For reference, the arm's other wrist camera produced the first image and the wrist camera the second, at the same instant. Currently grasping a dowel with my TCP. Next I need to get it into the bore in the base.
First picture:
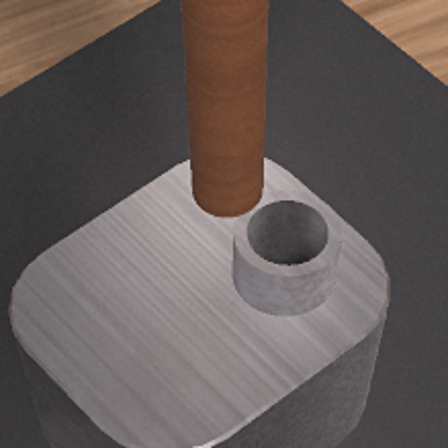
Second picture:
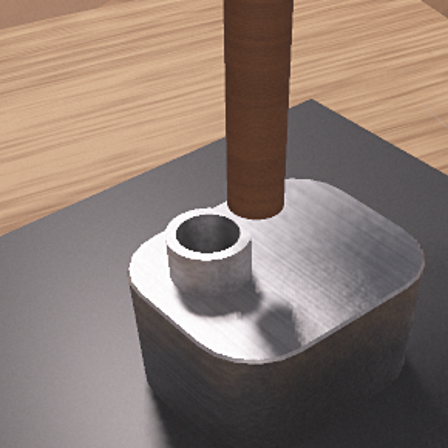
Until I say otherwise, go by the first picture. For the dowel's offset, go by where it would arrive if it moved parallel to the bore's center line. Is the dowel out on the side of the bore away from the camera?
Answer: Yes

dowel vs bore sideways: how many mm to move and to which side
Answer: 8 mm, right

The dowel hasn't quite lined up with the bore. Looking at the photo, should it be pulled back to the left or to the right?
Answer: It should be pulled back to the right.

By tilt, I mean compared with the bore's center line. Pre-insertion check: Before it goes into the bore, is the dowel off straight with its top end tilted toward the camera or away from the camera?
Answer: Its top end is tilted 2° toward the camera.

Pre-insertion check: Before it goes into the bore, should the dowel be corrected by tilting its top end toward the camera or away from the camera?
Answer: Its top end should be tilted 2° away from the camera.
